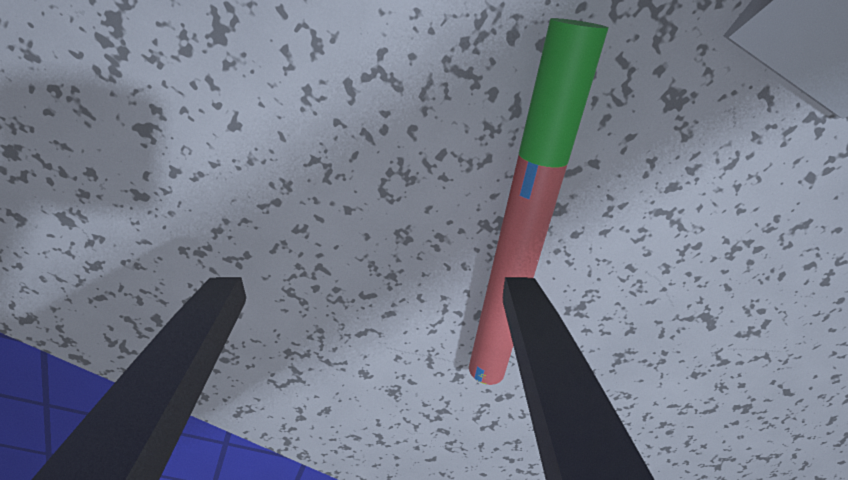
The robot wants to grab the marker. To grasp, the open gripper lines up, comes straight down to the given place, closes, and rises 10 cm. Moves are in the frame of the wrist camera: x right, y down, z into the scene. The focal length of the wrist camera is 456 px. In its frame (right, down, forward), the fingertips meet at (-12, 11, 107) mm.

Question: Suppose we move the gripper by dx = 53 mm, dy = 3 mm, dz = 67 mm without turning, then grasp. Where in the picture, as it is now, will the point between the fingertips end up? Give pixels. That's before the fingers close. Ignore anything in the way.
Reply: (530, 277)

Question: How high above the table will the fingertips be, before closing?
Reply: 8 mm

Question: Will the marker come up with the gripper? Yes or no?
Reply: Yes

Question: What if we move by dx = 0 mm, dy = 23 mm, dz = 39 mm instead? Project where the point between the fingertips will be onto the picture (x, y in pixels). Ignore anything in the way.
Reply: (387, 346)

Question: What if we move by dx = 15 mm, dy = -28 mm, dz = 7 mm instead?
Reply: (438, 171)

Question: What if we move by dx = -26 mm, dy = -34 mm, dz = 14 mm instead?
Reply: (284, 153)

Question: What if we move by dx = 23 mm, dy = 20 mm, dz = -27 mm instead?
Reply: (486, 419)
